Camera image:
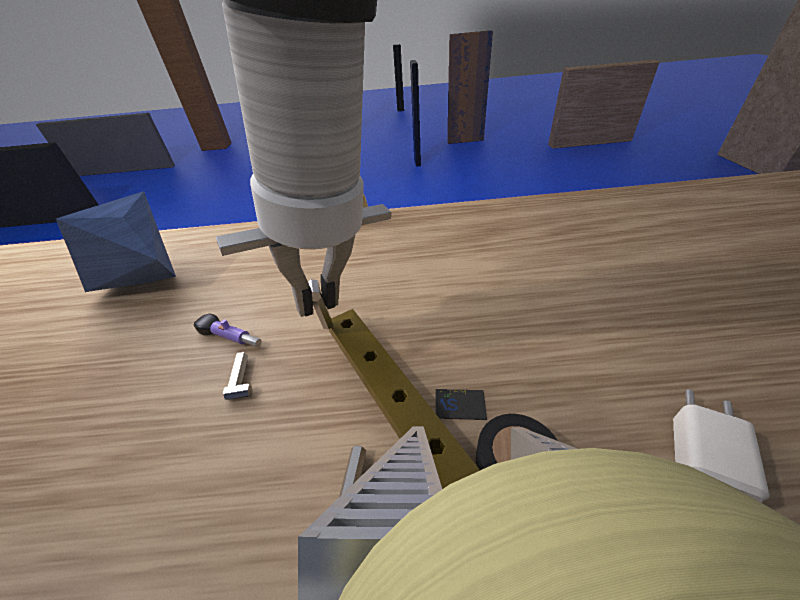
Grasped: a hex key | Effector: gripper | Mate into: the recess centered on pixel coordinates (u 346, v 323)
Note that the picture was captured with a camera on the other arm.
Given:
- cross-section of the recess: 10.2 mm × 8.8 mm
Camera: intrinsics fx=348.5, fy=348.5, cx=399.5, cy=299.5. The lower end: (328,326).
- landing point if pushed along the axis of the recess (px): (328,326)
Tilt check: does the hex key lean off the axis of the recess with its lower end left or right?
right
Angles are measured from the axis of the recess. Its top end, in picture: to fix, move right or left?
right
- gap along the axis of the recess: 1.0 mm
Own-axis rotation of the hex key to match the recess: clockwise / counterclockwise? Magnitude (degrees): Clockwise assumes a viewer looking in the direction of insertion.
Hard to tell from this view: probably between 12° counterclockwise and 41° counterclockwise. I'd look again from closer, or from another side.
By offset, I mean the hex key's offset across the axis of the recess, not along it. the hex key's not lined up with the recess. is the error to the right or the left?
to the left
